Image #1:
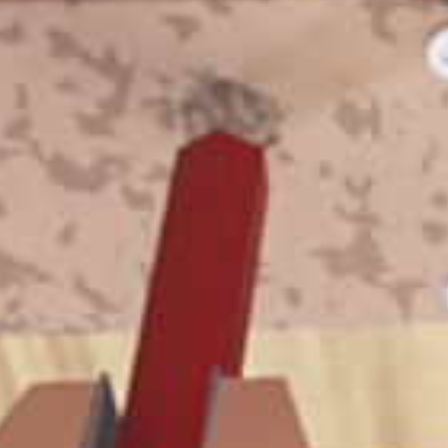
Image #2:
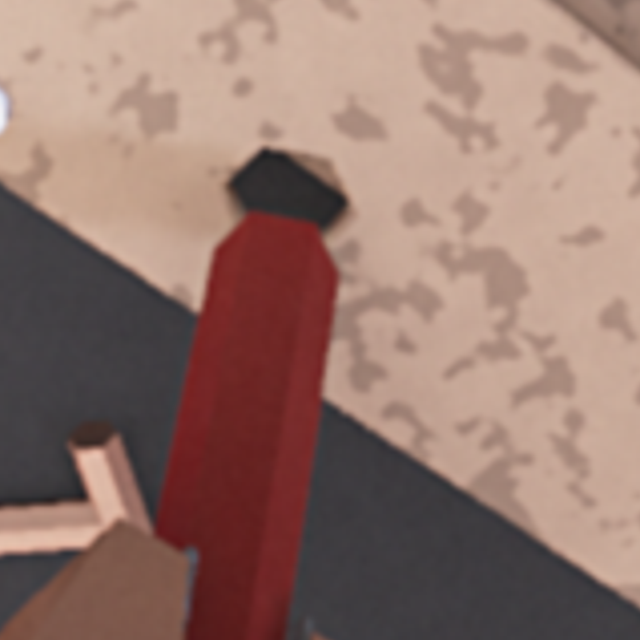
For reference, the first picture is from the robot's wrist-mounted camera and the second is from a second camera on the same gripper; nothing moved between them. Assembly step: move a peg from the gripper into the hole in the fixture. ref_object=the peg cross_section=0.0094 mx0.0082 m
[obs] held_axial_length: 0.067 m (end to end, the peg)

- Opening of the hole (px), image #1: [231, 123]
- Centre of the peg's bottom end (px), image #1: [223, 168]
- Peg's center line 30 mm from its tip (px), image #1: [186, 382]
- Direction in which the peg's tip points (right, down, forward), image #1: [-0.02, -0.71, 0.70]
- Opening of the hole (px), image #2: [288, 201]
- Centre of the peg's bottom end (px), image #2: [277, 262]
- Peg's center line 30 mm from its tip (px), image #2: [225, 547]
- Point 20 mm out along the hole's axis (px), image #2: [256, 374]
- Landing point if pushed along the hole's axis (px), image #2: [287, 202]
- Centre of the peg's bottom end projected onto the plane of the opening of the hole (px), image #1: [231, 123]
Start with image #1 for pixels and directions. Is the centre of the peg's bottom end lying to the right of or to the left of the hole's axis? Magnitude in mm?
0.0 mm
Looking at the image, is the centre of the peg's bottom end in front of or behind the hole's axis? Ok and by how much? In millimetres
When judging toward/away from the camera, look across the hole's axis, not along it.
0.0 mm
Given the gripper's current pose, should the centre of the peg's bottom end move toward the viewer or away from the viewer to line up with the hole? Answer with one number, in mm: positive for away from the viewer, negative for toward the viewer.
0.0
